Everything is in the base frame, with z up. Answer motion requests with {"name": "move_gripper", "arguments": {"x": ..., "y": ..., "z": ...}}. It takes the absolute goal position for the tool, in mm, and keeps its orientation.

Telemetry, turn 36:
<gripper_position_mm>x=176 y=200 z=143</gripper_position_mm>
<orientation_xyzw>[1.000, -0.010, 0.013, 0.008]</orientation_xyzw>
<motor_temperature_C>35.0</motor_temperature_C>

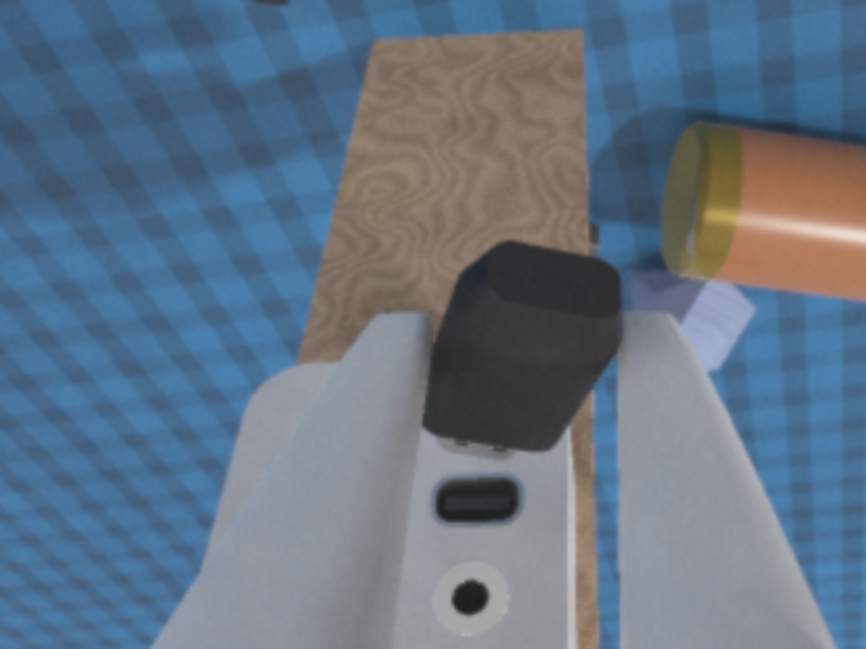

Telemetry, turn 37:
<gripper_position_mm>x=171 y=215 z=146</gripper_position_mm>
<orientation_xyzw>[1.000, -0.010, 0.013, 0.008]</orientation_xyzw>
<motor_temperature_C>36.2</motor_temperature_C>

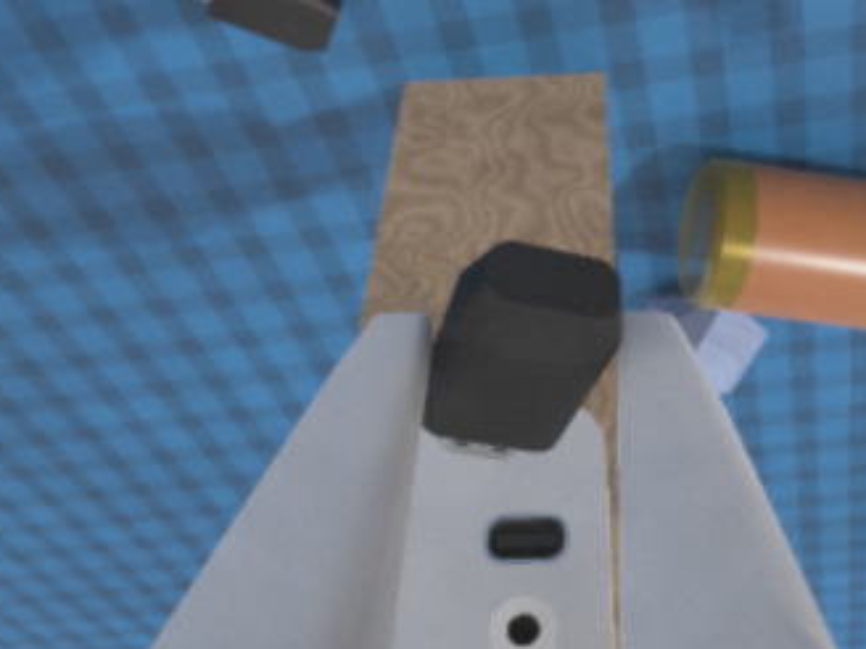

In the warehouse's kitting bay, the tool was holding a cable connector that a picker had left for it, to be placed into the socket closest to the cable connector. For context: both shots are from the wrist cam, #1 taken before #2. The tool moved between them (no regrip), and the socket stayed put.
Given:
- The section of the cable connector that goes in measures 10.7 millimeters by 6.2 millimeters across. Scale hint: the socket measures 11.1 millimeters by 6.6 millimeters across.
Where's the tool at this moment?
x=171 y=215 z=146
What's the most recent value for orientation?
[1.000, -0.010, 0.013, 0.008]
